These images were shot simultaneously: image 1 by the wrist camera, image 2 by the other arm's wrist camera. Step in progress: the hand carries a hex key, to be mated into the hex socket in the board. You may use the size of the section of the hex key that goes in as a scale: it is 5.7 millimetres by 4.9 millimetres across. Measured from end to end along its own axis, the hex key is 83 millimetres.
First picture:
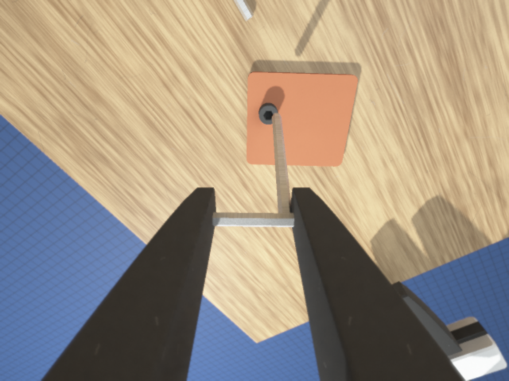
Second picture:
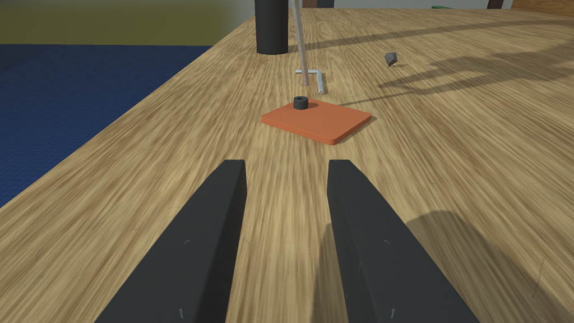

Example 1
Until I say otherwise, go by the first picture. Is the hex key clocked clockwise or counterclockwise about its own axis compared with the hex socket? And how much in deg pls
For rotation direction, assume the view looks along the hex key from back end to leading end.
Counterclockwise, 2 deg
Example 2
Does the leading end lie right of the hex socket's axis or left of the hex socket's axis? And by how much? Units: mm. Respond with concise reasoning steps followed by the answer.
Leading end at [276, 116], hex socket at [268, 115]
Gap along the axis ≈ 11.8 mm
Pushed straight in, it lands at [275, 112]
Its miss has a component of 6.5 px right
Scale that way ≈ 1.57 px/mm
Offset = 6.5 / 1.57 = 4.1 mm
So: Right, 4.1 mm
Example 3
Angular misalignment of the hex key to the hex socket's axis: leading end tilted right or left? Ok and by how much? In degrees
Right, 1 deg
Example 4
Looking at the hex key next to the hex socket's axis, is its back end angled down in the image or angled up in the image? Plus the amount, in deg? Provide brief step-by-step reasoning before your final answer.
Leading end at [276, 116]
50 mm back along its center line: [281, 170]
If it were straight, that would be at [285, 144]
The difference has a component of 27.1 px down in the image
At about 2.06 px/mm, that's 27.1 / 2.06 = 13.2 mm
Its back end leans asin(13.2 / 50) = 15° that way, so its leading end points up in the image
So: Down, 15 deg
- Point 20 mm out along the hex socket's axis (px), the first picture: [270, 123]
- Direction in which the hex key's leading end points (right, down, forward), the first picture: [0.02, -0.69, 0.72]
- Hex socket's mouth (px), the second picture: [301, 98]
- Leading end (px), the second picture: [306, 84]
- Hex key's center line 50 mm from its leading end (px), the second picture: [298, 23]
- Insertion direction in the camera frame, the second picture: [0.00, 0.87, 0.50]
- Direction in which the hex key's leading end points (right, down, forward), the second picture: [0.17, 0.74, 0.65]
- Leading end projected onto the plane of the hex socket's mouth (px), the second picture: [306, 98]
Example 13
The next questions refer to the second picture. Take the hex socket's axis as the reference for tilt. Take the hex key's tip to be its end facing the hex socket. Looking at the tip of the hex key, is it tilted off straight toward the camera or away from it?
Away
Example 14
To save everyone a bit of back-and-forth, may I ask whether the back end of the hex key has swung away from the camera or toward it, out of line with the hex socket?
Toward
